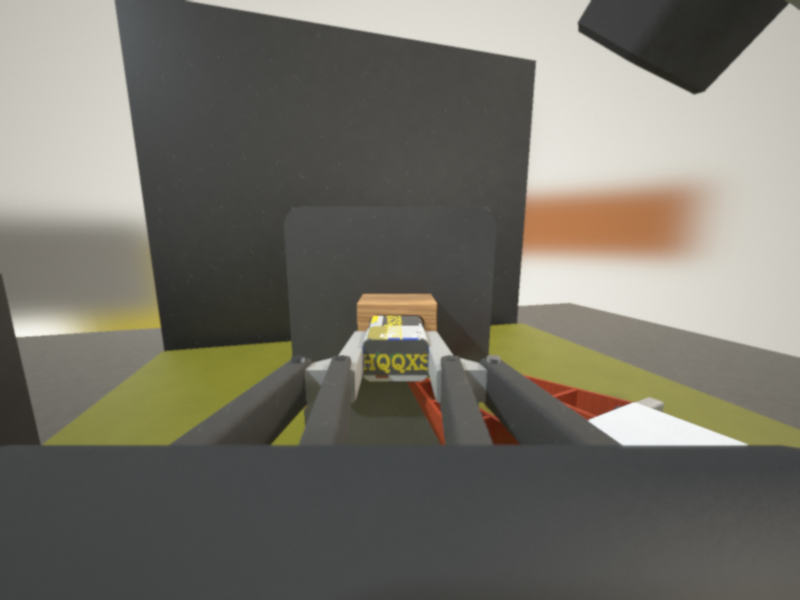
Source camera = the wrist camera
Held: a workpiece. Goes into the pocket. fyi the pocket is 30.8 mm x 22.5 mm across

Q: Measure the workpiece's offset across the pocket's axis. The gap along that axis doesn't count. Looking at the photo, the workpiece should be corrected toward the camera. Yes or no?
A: No
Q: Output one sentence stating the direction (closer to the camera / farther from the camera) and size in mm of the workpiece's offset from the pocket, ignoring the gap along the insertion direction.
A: The workpiece is 2 mm closer to the camera.
